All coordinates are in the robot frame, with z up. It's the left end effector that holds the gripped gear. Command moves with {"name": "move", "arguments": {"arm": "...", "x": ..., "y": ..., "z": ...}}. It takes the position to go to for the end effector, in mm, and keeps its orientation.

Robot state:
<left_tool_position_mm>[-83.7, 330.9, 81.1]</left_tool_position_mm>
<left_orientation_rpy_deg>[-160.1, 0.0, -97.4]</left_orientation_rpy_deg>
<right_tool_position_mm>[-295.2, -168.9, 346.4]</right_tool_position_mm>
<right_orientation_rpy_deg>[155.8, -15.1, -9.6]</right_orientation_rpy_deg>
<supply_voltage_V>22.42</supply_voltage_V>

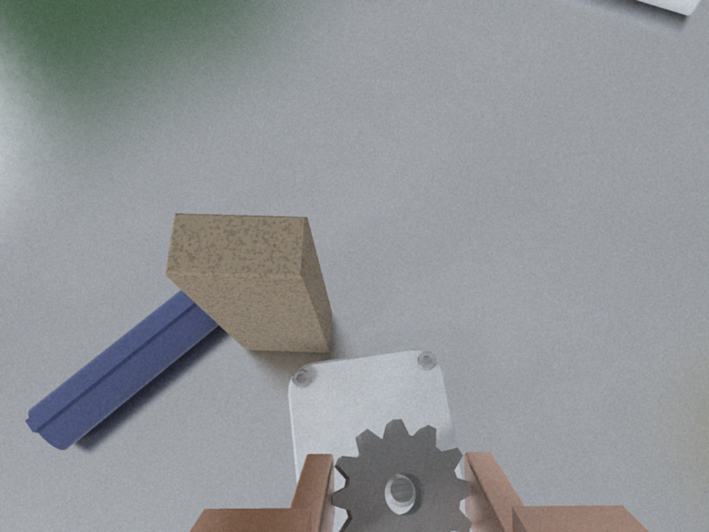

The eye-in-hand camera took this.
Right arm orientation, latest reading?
[155.8, -15.1, -9.6]
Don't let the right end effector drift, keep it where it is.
{"name": "move", "arguments": {"arm": "right", "x": -295.2, "y": -168.9, "z": 346.4}}
